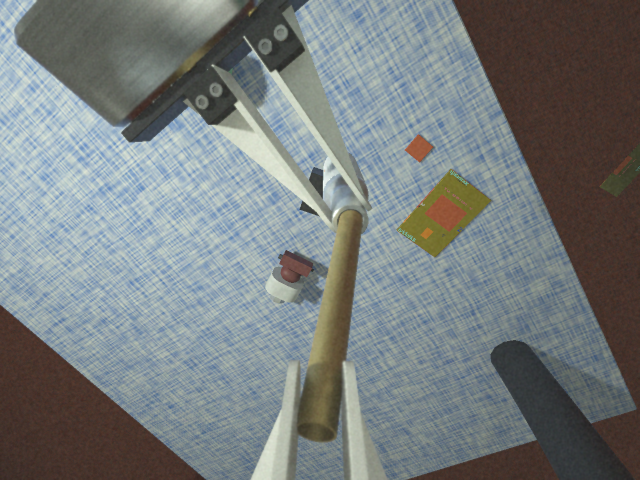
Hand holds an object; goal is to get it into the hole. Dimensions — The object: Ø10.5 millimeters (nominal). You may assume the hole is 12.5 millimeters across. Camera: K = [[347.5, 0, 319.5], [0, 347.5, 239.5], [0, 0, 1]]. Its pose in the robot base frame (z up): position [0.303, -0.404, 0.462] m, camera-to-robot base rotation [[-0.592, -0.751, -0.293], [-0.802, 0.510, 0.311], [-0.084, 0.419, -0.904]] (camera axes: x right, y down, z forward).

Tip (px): (351, 220)
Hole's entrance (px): (350, 221)
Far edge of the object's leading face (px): (353, 229)
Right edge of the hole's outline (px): (363, 219)
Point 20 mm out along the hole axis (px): (353, 239)
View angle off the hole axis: 21°
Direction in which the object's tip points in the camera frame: [0.16, -0.60, 0.78]
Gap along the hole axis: 2 mm
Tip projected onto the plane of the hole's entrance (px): (350, 218)
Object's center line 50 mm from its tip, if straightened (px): (361, 274)
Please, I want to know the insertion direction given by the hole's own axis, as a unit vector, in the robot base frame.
[0.02, 0.07, -1.00]
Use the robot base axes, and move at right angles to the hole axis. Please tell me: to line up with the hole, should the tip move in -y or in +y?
+y
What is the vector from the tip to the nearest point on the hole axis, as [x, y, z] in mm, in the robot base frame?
[-1.4, 1.1, 0.0]
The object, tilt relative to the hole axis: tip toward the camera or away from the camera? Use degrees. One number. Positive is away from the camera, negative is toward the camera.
-12
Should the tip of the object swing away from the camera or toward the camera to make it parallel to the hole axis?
Away
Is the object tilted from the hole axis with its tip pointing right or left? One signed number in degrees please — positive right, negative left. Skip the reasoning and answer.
11
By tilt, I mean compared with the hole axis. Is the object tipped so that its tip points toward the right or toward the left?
Its tip points toward the right.
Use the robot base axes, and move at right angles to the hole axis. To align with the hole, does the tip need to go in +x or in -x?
-x
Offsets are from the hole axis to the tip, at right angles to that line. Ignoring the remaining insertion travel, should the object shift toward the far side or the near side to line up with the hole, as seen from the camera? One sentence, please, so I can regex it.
It should shift toward the far side.
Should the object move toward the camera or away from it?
away
